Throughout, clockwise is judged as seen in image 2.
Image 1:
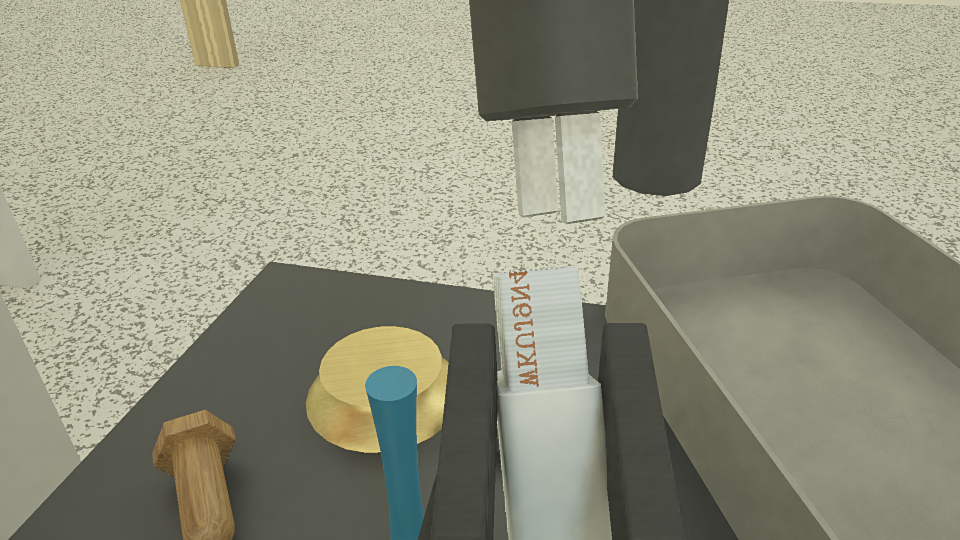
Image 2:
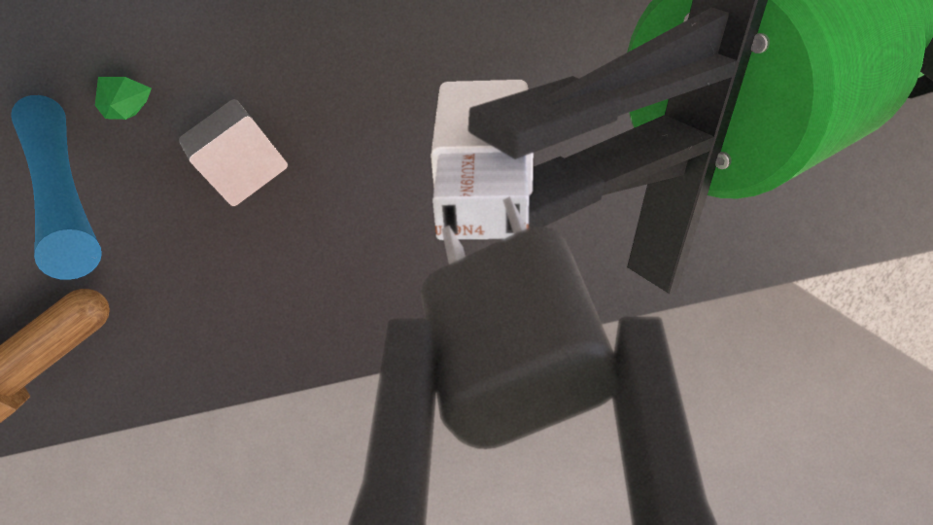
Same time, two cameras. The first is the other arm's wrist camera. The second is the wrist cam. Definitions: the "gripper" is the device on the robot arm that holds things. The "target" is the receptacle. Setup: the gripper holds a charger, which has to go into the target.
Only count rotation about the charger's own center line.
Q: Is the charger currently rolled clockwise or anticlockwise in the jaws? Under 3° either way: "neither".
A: Anticlockwise
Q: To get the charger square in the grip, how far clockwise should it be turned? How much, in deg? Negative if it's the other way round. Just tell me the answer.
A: 22
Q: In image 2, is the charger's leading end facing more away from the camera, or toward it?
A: Away
